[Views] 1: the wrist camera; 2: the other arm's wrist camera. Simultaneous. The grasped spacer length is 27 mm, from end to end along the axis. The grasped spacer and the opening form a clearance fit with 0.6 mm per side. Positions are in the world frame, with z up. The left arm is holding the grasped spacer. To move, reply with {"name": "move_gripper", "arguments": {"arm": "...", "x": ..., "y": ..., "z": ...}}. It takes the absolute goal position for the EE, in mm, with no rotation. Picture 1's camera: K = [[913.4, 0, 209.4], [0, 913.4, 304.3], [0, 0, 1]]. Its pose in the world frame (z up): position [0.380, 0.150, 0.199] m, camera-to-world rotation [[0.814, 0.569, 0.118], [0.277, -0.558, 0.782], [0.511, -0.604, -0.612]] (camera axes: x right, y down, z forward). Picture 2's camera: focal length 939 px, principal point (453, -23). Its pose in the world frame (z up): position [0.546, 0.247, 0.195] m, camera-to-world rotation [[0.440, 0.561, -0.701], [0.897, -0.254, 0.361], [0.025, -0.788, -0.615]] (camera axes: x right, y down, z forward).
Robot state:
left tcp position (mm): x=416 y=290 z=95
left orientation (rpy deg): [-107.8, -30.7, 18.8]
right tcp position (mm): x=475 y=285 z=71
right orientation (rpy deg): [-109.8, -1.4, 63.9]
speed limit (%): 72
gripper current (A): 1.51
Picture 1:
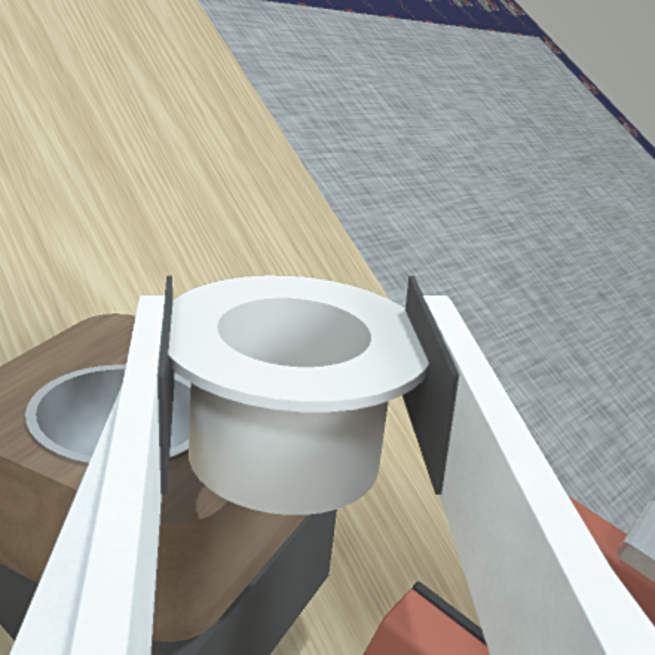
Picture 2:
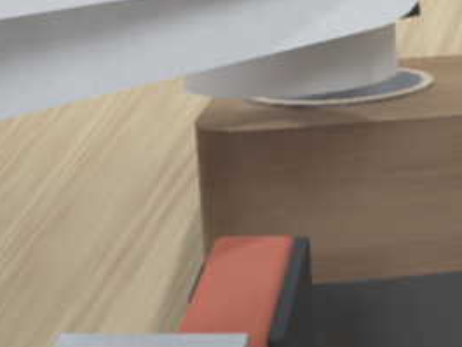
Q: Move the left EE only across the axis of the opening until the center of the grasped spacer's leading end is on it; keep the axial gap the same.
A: {"name": "move_gripper", "arguments": {"arm": "left", "x": 384, "y": 309, "z": 70}}
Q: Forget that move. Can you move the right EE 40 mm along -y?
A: {"name": "move_gripper", "arguments": {"arm": "right", "x": 475, "y": 245, "z": 71}}
